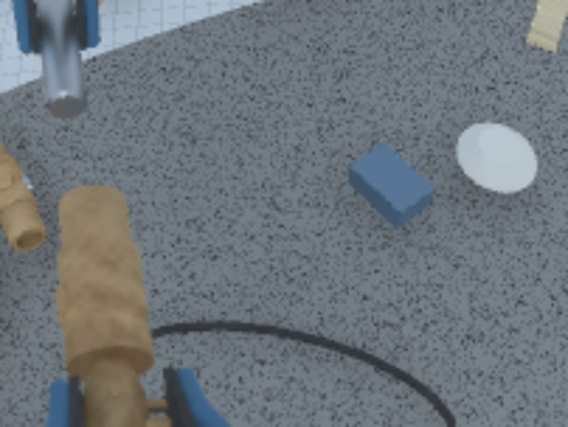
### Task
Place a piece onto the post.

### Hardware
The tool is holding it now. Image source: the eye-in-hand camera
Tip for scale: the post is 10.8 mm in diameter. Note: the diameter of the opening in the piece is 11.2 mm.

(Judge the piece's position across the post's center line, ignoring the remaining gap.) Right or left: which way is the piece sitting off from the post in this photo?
right
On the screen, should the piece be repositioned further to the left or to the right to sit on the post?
It should be repositioned further to the left.
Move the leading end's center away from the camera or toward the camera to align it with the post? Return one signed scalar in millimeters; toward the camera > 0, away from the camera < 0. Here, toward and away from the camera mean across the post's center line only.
-1.3
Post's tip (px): (66, 107)
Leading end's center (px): (92, 204)
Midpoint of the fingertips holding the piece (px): (123, 394)
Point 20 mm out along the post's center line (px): (73, 164)
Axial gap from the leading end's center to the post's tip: 34.1 mm
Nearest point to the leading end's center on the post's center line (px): (78, 209)
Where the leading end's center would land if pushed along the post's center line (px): (79, 102)
